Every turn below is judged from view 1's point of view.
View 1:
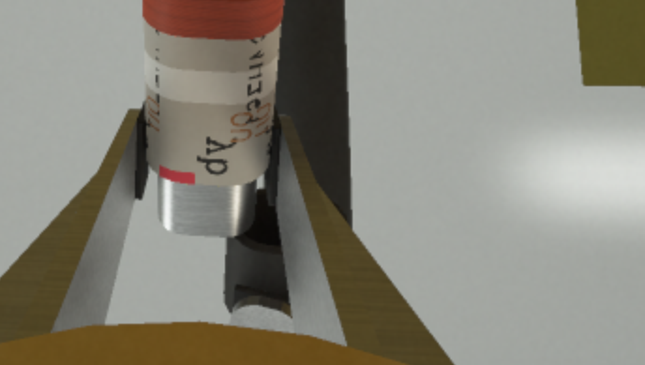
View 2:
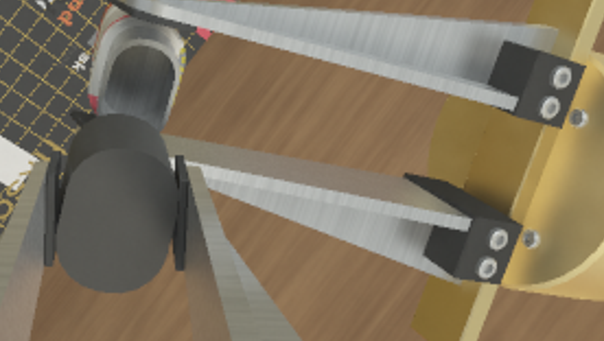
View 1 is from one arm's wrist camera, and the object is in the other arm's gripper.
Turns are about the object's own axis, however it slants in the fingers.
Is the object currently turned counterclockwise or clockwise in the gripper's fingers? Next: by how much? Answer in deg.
counterclockwise, 11°
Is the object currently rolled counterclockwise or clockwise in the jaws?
counterclockwise
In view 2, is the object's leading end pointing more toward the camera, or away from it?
away
